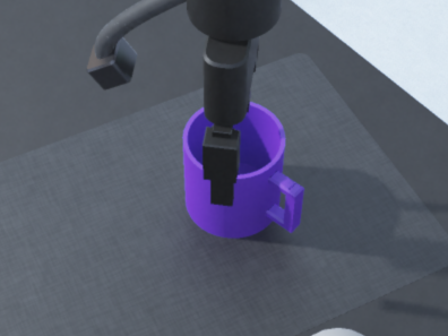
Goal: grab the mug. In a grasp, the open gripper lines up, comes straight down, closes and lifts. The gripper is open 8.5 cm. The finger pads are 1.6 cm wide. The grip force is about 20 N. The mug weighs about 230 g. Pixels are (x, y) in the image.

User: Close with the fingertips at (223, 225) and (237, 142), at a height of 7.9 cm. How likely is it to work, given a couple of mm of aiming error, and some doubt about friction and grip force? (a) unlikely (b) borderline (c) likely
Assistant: c
